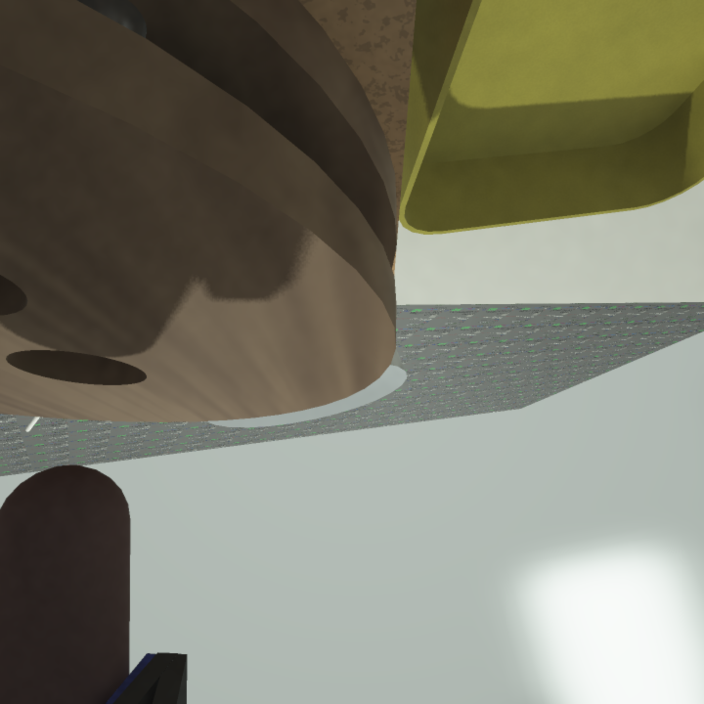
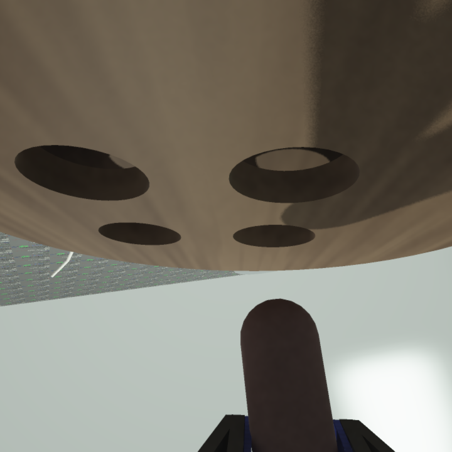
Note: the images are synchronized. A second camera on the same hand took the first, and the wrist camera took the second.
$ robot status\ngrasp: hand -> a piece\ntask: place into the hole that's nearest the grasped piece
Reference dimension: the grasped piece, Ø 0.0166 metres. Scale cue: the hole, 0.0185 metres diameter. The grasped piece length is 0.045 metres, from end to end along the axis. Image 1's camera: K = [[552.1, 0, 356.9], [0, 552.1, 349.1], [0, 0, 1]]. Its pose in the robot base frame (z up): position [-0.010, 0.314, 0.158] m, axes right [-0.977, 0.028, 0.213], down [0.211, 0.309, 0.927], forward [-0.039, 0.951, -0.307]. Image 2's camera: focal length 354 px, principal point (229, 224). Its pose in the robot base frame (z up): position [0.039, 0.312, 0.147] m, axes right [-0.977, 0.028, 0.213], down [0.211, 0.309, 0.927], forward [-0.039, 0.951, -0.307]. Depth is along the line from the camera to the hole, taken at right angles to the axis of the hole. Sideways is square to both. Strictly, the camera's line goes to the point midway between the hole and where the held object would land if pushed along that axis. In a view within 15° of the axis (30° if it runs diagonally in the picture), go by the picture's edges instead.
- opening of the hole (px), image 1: (79, 369)
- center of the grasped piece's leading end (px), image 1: (67, 466)
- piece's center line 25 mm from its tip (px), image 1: (59, 664)
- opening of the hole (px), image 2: (273, 237)
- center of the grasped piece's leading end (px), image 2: (273, 299)
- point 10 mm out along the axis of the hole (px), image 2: (274, 281)
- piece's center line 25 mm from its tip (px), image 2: (291, 426)
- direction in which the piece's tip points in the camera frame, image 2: [-0.10, -0.96, 0.27]
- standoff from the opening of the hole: 0.014 m
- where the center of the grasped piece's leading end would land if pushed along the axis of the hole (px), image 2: (273, 238)
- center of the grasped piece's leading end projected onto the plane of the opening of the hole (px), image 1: (84, 372)
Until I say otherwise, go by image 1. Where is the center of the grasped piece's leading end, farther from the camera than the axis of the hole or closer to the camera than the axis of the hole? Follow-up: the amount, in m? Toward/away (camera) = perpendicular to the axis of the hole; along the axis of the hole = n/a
farther, 0.001 m
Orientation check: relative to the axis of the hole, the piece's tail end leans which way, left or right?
right
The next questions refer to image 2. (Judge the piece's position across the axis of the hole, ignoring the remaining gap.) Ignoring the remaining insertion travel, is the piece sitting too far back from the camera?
Yes.
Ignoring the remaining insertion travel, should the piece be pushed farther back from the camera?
No.
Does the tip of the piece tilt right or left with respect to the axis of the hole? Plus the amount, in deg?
left, 7°
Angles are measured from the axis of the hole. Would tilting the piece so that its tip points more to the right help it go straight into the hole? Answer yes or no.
yes
